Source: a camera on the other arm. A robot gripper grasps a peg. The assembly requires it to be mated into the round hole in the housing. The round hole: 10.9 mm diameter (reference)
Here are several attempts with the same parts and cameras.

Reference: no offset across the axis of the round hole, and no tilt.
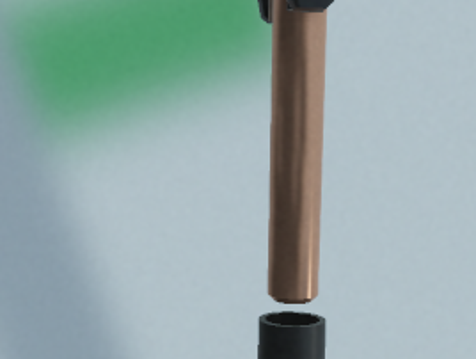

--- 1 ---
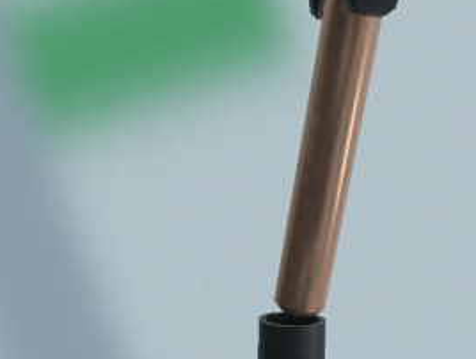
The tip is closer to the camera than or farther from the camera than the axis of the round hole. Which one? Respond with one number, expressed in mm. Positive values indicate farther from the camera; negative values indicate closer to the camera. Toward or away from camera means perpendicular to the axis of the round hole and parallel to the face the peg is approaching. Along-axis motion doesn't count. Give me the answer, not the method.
-3

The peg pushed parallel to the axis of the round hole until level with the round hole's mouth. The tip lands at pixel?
(298, 323)
